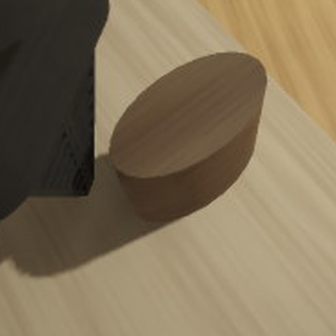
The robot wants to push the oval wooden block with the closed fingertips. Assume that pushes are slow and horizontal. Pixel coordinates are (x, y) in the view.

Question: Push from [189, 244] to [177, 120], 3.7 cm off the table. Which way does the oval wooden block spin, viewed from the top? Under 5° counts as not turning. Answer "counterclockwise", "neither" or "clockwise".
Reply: clockwise
